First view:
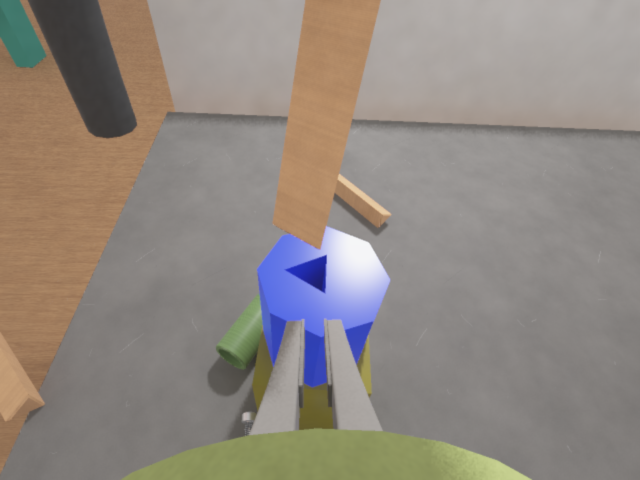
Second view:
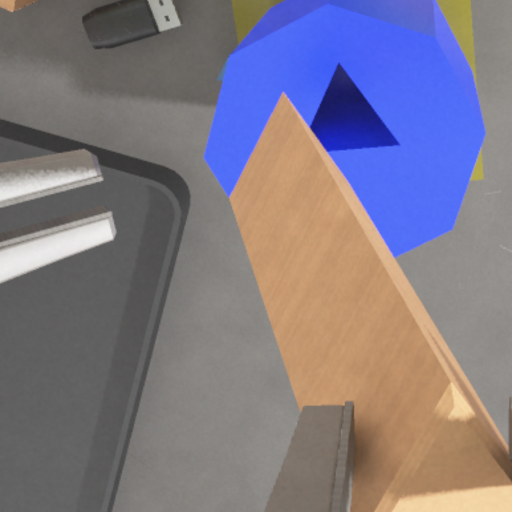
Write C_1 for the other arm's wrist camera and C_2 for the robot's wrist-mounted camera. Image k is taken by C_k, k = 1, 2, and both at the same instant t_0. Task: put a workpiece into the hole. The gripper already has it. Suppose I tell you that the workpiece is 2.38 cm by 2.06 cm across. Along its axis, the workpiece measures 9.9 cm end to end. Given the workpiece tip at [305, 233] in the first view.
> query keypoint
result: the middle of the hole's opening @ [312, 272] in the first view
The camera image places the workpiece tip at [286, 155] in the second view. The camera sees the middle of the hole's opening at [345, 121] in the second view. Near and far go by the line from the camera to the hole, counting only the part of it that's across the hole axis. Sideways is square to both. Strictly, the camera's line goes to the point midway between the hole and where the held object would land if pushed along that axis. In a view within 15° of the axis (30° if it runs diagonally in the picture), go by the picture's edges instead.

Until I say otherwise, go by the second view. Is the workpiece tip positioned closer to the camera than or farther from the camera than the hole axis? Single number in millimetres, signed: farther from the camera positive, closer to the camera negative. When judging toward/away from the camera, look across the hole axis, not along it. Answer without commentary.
-0.5
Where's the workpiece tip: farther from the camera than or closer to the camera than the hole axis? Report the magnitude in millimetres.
0.5 mm closer
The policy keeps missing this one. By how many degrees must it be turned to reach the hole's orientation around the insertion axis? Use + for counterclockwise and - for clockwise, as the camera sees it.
4°
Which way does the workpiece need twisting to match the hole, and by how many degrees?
Counterclockwise, 4°
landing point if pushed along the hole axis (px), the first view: [302, 285]
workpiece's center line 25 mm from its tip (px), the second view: [313, 208]
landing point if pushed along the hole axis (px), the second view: [307, 105]
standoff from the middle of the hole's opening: 37.5 mm
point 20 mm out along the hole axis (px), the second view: [339, 146]
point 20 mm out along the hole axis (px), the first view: [314, 246]
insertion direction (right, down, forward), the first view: [-0.08, 0.66, 0.75]
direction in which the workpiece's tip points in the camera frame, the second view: [-0.33, -0.39, 0.86]
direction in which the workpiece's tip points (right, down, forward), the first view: [-0.20, 0.84, 0.51]
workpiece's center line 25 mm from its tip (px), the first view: [317, 175]
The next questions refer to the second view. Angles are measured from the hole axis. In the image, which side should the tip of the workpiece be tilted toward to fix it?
Right
